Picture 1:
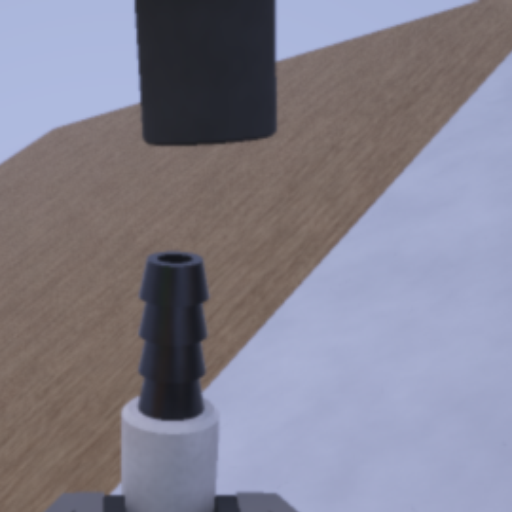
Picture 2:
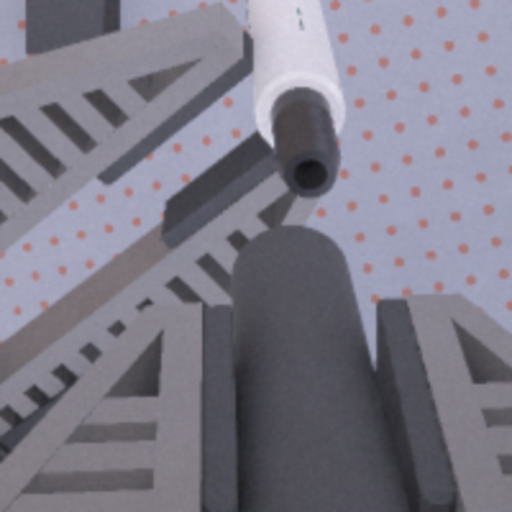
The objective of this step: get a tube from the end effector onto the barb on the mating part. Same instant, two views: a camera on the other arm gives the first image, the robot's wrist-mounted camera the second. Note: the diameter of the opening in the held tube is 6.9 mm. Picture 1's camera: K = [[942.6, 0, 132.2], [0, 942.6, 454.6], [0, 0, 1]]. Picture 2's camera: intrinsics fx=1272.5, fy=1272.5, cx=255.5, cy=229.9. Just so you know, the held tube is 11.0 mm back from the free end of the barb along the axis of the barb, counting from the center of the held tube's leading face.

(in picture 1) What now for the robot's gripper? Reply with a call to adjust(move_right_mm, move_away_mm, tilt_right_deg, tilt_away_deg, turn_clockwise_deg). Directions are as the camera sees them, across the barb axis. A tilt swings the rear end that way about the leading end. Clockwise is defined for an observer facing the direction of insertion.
adjust(-2.6, 5.0, 5, -3, 0)
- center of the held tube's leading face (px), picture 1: x=209, y=139
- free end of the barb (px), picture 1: x=175, y=258
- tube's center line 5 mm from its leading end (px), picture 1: x=207, y=71
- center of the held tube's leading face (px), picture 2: x=290, y=278
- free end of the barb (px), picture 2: x=310, y=174
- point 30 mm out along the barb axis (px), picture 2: x=338, y=347
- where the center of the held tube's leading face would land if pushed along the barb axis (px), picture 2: x=283, y=221
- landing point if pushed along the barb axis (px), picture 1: x=203, y=274
